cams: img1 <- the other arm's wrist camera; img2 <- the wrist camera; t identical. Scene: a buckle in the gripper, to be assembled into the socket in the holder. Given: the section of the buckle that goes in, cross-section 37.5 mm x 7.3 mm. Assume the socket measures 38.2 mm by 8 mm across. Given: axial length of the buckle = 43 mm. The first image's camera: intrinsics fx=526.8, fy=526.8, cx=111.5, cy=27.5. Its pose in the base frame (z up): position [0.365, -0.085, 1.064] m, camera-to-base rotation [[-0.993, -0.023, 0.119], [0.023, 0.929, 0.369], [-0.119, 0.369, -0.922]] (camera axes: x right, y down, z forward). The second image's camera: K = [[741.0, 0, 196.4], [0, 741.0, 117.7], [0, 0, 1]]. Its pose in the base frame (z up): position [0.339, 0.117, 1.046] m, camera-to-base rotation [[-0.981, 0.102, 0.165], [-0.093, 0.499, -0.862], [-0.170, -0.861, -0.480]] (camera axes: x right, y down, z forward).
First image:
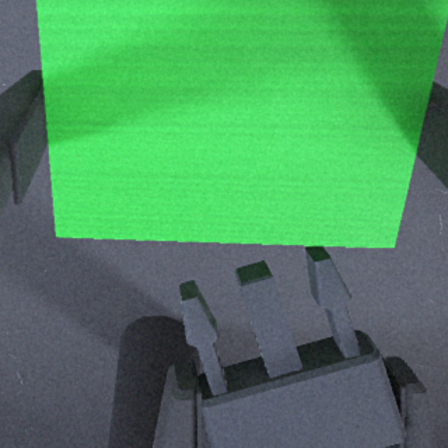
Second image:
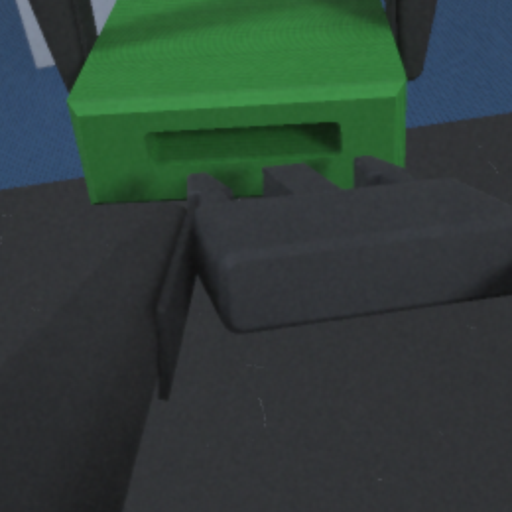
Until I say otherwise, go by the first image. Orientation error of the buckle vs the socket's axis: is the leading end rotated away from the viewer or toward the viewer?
Away
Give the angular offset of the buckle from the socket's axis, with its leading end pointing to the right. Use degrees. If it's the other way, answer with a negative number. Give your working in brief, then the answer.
Leading end at (252, 271)
30 mm back along its center line: (292, 396)
If it were straight, that would be at (243, 363)
The difference has a component of 50.2 px to the right
At about 4.54 px/mm, that's 50.2 / 4.54 = 11.1 mm
Its back end leans asin(11.1 / 30) = 22° that way, so its leading end points to the left
Answer: -22
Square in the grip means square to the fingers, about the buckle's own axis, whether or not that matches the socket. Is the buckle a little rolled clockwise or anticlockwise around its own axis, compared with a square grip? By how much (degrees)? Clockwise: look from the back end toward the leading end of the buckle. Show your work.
Across its leading end, its midline runs from (180, 292) to (325, 249)
Square in the fingers, that would run from (180, 294) to (324, 248)
So it's rolled about 3° anticlockwise
Answer: Anticlockwise, 3°
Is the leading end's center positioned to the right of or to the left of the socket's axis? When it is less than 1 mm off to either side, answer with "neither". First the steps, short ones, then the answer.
Leading end at (252, 271), socket at (219, 212)
Gap along the axis ≈ 15.4 mm
Pushed straight in, it lands at (257, 217)
Its miss has a component of 38.4 px to the right
Scale that way ≈ 4.84 px/mm
Offset = 38.4 / 4.84 = 7.9 mm
Answer: Right
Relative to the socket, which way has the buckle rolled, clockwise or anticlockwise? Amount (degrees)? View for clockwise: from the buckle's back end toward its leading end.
Clockwise, 5°
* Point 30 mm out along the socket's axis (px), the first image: (213, 312)
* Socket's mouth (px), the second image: (241, 144)
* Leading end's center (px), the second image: (282, 184)
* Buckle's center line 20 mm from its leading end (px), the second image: (323, 218)
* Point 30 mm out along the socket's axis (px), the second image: (234, 245)
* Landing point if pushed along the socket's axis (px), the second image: (282, 137)
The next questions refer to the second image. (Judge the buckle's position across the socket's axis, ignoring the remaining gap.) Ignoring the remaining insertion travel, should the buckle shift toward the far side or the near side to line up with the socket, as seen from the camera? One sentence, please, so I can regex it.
It should shift toward the far side.
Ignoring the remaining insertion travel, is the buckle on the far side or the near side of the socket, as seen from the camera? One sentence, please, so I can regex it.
It is on the near side.
